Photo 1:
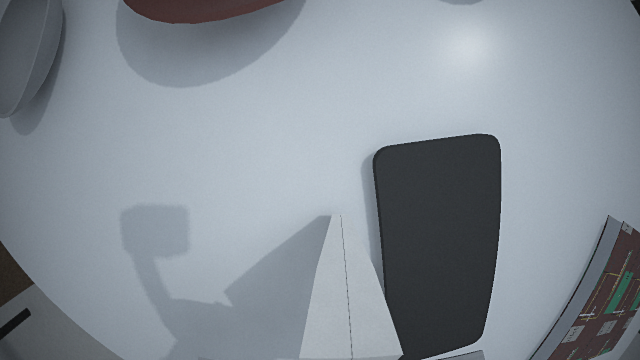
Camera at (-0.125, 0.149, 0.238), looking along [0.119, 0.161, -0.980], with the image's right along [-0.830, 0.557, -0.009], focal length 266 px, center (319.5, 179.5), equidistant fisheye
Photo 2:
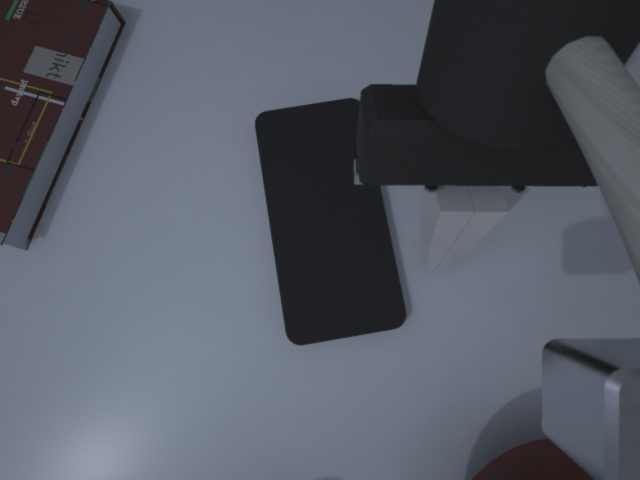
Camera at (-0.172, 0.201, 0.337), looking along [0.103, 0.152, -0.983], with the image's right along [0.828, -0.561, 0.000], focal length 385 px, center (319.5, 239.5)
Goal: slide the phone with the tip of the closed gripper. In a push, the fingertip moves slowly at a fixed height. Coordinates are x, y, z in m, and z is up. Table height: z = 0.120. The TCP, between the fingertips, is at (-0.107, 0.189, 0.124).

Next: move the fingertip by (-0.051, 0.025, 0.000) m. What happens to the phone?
It slides, and turns clockwise by about 25° (seen from above).
